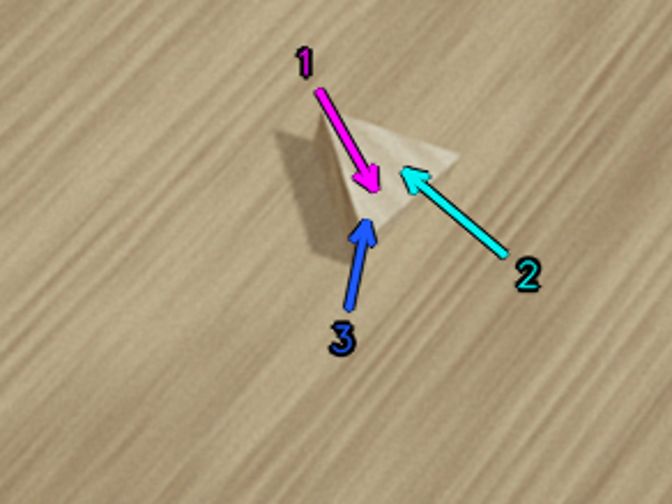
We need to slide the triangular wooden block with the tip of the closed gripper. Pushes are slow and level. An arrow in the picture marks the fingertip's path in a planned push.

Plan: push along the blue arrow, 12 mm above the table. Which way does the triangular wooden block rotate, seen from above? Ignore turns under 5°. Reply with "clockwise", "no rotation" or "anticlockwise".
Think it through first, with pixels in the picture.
The push goes from [348, 307] to [366, 223].
In the picture, it goes mostly up.
The center of mass is at [376, 182].
The push's line passes through the center of mass.
Pushing up, through the center of mass, slides it with almost no turn.
Answer: no rotation
